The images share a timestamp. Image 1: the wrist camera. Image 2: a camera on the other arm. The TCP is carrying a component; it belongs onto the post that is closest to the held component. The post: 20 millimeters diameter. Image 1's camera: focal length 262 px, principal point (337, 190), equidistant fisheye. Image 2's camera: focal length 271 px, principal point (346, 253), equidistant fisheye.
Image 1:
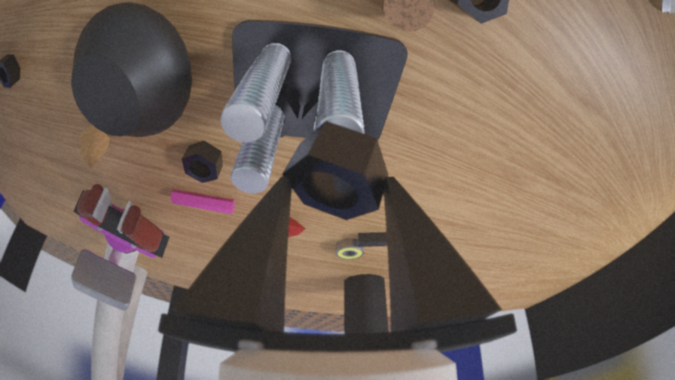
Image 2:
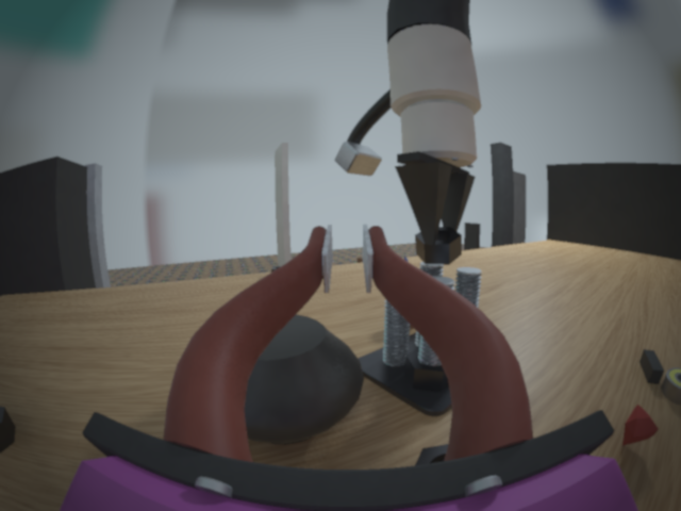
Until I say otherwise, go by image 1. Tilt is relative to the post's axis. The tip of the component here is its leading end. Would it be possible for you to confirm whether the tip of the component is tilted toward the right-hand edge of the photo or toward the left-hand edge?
It is tilted toward the right-hand edge.
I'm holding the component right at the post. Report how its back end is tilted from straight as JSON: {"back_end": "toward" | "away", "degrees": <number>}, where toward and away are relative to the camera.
{"back_end": "away", "degrees": 4.5}
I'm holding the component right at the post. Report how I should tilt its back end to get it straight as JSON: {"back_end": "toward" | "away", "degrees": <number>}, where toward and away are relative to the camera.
{"back_end": "toward", "degrees": 4.5}
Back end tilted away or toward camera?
away
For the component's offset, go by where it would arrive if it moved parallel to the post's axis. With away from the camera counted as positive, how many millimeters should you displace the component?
-5.3 mm
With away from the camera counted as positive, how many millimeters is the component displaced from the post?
5.3 mm
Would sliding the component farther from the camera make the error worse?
Yes
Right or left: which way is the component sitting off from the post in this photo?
right
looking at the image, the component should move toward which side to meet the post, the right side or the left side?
the left side
